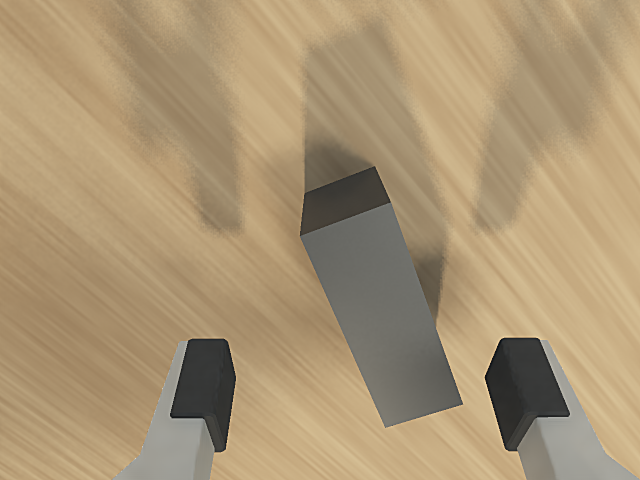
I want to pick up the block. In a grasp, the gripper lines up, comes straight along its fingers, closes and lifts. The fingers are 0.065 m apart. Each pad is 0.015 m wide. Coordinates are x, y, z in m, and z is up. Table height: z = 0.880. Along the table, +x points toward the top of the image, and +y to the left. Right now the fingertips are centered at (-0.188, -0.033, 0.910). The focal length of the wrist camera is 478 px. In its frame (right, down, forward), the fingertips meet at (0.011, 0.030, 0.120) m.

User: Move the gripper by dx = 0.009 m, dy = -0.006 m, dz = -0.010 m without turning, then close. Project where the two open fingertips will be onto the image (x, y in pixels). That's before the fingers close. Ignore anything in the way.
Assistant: (261, 307) and (507, 306)

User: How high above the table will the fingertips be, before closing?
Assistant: 0.020 m

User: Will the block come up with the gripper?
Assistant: Yes.
